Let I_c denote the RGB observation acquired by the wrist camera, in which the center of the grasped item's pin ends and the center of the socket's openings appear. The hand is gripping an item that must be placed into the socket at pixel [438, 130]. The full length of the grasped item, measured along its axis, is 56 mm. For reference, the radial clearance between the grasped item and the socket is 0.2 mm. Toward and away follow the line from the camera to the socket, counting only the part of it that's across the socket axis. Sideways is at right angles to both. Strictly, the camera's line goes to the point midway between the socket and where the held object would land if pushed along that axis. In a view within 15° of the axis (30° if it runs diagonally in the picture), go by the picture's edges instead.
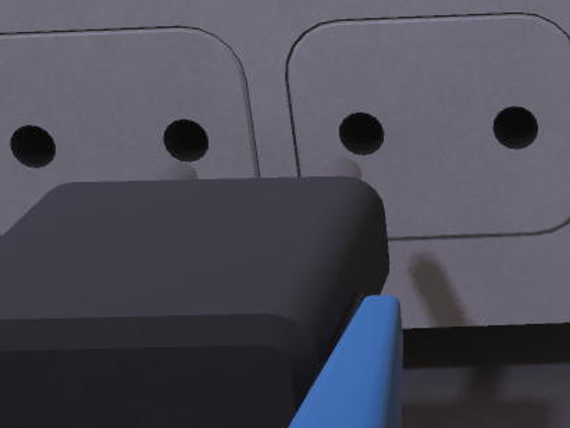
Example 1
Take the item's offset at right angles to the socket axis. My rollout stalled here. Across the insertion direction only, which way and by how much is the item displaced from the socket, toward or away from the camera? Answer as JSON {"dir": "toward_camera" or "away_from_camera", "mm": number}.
{"dir": "away_from_camera", "mm": 11.2}

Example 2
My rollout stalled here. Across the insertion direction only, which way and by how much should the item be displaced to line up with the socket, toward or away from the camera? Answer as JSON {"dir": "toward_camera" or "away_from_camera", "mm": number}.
{"dir": "toward_camera", "mm": 11.2}

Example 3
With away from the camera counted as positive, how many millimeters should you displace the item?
-11.2 mm

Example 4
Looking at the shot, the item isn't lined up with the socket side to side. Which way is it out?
Left
